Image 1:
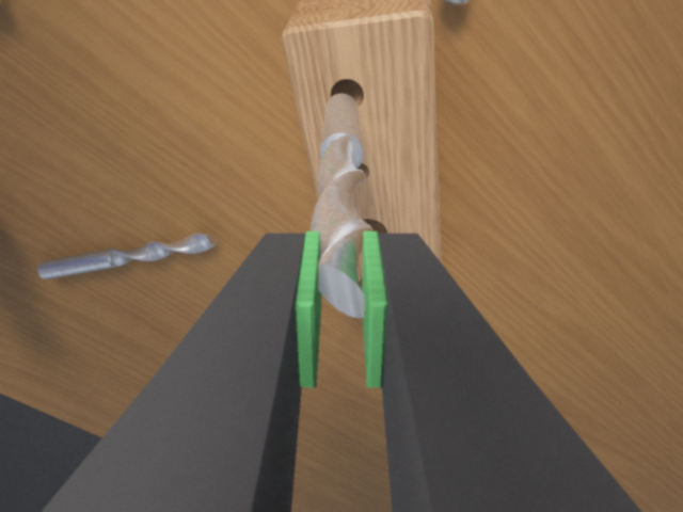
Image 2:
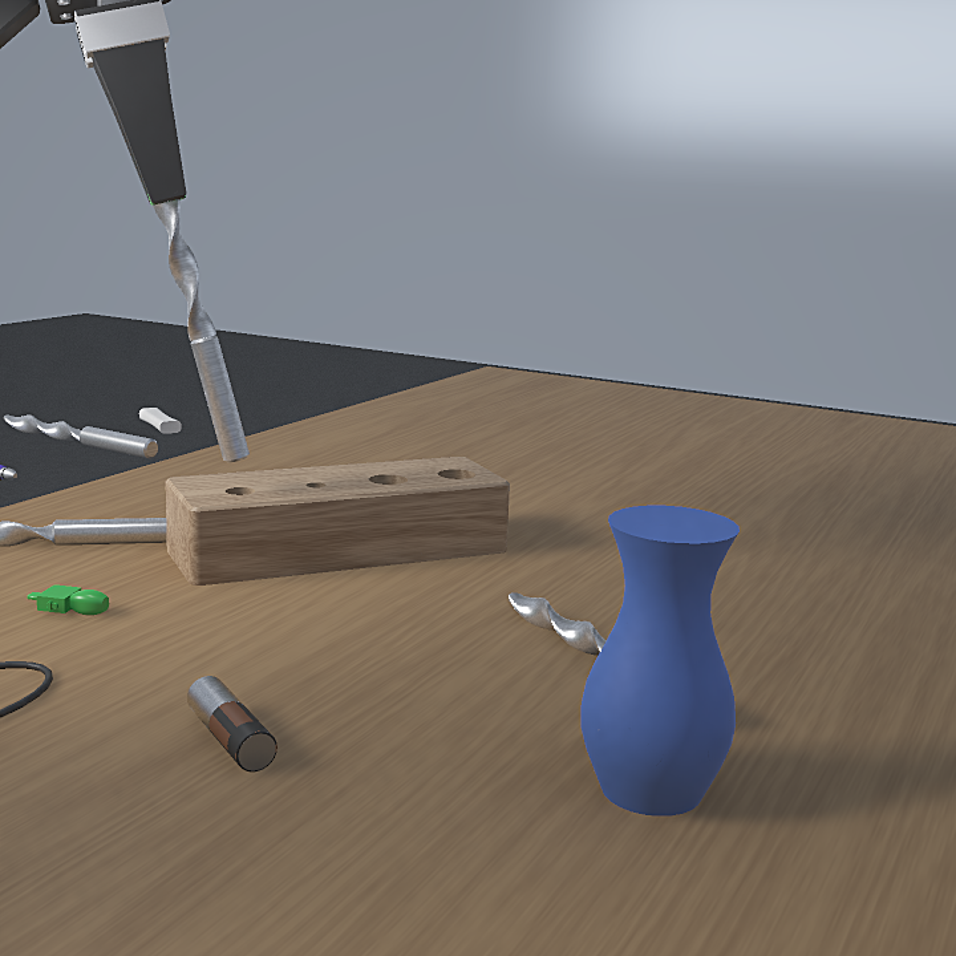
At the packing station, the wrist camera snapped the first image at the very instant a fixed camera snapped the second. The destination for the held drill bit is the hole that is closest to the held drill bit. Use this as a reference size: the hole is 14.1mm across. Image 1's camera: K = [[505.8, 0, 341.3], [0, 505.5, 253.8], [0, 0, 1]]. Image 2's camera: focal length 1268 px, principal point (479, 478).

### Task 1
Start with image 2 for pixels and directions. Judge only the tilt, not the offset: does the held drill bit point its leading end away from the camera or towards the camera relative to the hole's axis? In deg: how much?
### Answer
4° towards
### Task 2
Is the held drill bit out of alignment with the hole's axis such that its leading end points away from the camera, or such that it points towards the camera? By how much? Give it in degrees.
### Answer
4° towards
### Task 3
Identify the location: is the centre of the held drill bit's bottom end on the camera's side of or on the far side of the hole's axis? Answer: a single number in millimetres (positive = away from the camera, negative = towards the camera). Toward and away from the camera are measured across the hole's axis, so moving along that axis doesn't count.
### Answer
-0.9
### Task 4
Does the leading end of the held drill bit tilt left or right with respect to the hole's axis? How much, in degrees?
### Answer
15° right
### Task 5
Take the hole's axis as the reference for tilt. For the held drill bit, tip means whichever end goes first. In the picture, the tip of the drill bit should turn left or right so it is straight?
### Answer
left
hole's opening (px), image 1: (347, 95)
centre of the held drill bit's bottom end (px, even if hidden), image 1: (341, 109)
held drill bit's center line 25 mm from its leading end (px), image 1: (341, 125)
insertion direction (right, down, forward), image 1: [0.09, -0.67, 0.73]
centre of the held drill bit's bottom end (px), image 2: (237, 459)
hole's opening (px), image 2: (240, 491)
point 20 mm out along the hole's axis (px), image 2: (239, 450)
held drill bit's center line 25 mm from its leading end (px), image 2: (223, 408)
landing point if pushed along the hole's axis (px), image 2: (237, 491)
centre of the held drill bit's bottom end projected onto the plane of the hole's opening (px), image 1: (345, 91)
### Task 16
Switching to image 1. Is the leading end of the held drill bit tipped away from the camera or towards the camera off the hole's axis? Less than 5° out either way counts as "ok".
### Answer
away
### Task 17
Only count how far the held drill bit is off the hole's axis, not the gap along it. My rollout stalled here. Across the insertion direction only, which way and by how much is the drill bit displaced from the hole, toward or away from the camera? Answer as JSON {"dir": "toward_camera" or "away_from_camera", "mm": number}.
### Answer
{"dir": "toward_camera", "mm": 1.2}
